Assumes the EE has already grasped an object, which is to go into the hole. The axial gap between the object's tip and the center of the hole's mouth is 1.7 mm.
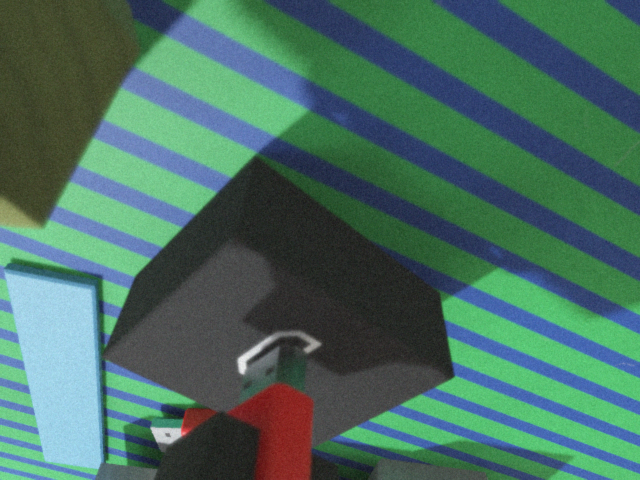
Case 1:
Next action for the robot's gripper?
It's lined up and straight, so guide it straight in.
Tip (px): (271, 362)
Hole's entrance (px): (273, 355)
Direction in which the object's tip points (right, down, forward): [0.04, -0.67, 0.74]
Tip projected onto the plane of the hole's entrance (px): (272, 354)
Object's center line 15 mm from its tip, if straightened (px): (261, 443)
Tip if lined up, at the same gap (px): (272, 363)
